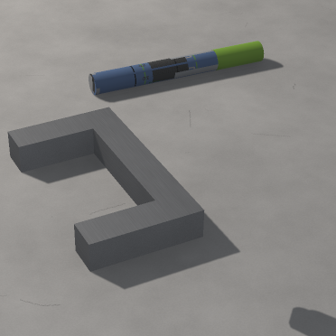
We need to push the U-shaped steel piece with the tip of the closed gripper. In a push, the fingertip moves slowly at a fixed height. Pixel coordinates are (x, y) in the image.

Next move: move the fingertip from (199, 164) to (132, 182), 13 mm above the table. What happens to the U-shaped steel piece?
It slides, and turns clockwise by about 15° (seen from above).
